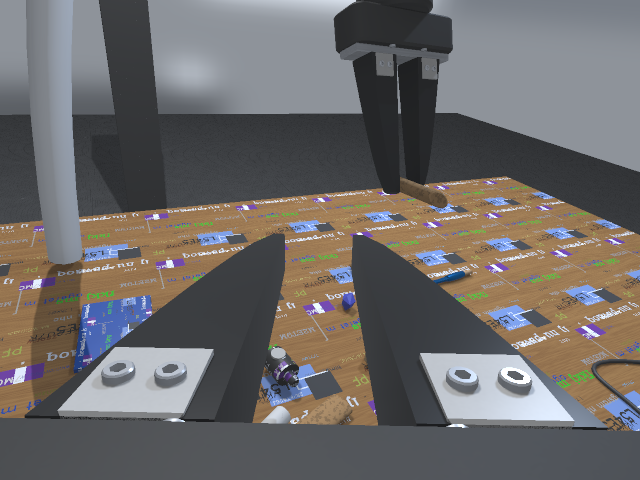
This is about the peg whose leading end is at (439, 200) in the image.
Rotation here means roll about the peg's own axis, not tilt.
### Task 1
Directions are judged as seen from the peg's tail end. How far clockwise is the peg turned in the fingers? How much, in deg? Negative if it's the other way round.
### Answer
-28

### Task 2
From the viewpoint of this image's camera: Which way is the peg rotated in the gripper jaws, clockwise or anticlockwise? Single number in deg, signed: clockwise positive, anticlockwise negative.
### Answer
28

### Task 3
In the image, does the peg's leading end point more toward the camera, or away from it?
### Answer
Toward

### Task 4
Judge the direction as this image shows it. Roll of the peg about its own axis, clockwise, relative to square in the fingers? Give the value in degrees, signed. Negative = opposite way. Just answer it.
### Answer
28

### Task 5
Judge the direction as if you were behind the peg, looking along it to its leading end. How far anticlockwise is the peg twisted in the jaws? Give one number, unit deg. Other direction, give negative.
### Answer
28
